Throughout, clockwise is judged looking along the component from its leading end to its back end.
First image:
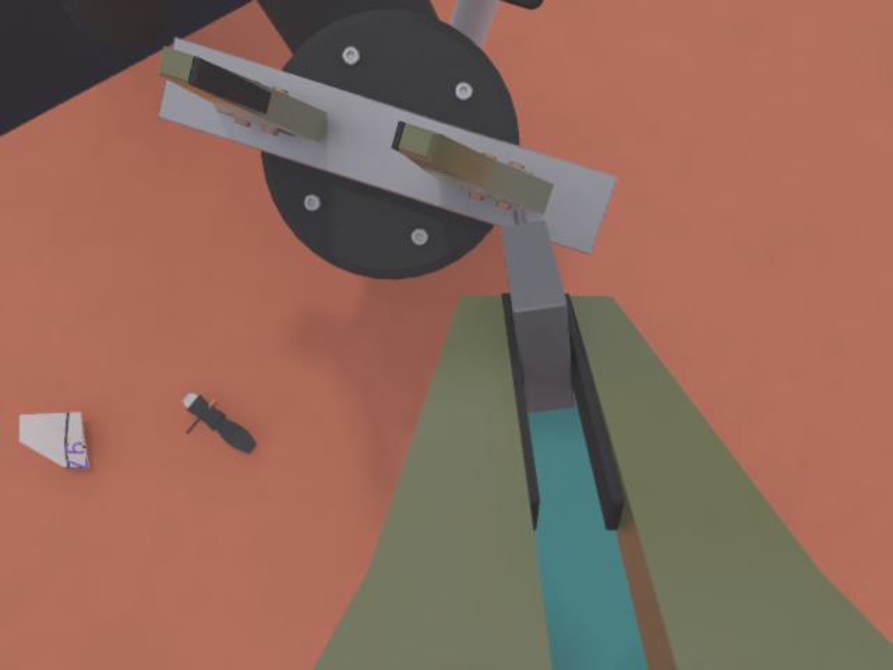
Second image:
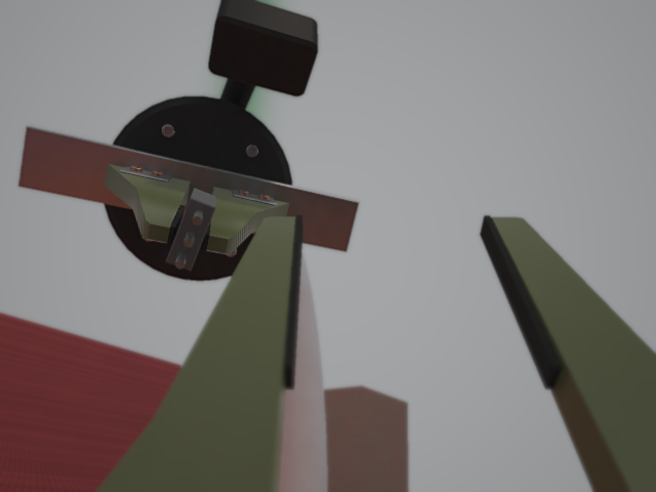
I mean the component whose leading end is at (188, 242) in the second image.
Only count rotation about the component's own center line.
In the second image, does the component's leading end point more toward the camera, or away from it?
Toward

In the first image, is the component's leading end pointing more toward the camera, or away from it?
Away

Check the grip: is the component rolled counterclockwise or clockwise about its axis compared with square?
Clockwise
